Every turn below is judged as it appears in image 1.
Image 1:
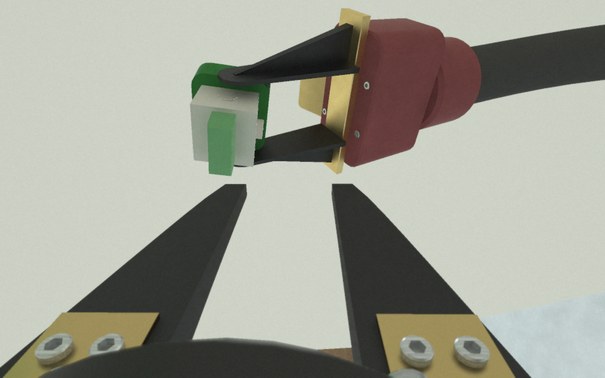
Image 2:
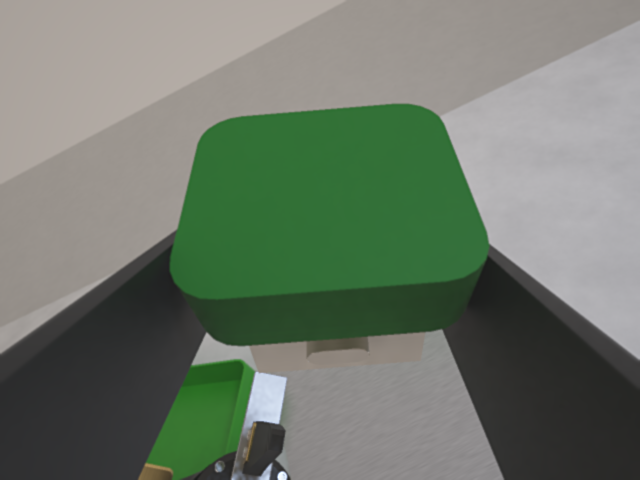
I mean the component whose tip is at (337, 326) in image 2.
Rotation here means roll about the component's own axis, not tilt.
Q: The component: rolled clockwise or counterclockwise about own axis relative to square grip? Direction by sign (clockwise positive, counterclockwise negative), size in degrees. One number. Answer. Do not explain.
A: 4.1

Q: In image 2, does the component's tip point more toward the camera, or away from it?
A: Away

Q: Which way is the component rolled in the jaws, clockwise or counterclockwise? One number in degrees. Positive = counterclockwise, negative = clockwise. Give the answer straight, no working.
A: -4.1
